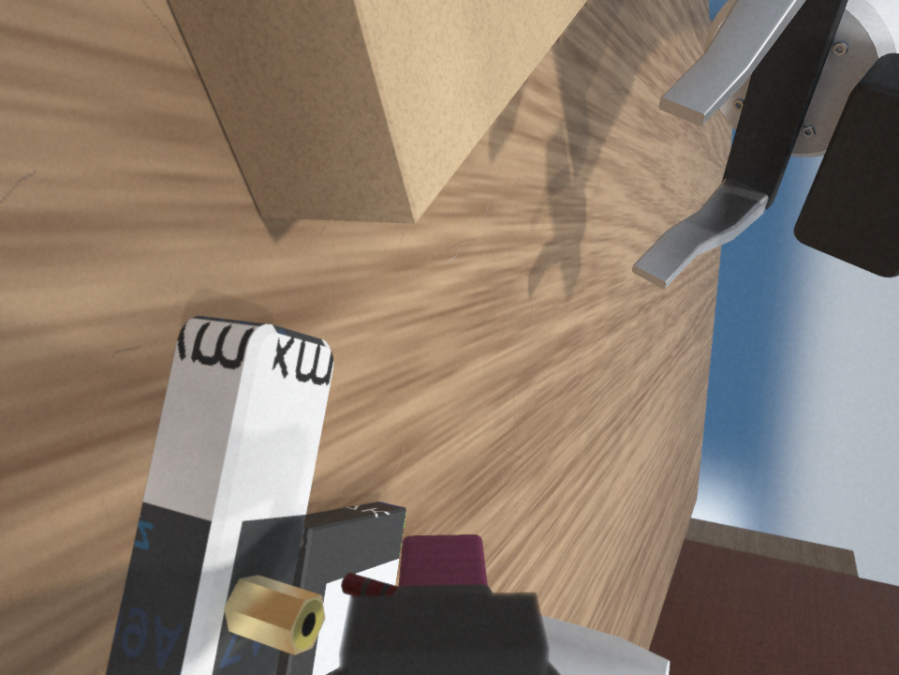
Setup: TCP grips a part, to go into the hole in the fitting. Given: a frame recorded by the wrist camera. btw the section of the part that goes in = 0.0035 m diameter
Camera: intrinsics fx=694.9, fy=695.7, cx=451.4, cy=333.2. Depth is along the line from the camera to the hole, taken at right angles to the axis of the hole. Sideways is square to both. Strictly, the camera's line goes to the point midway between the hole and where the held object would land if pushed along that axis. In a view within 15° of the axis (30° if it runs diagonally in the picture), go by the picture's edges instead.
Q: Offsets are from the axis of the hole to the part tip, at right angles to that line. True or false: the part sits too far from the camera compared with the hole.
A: True
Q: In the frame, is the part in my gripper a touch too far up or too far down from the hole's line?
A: up
